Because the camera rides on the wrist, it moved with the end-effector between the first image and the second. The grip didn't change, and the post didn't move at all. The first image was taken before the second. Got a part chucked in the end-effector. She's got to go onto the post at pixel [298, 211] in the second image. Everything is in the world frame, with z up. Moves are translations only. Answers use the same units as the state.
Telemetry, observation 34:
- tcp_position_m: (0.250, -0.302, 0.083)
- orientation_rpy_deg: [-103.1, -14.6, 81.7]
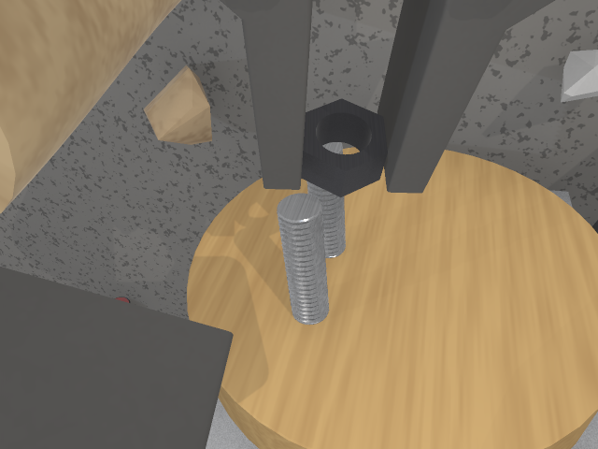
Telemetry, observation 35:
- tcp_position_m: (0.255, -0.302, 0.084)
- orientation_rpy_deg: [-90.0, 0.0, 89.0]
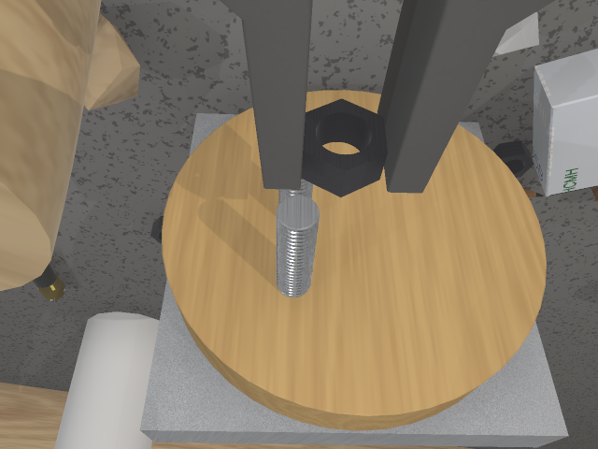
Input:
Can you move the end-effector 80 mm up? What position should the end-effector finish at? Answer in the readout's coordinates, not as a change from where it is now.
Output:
(0.255, -0.302, 0.164)
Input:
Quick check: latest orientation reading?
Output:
[-90.0, 0.0, 89.0]
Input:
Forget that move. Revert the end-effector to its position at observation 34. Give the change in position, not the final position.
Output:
(-0.005, 0.000, -0.001)
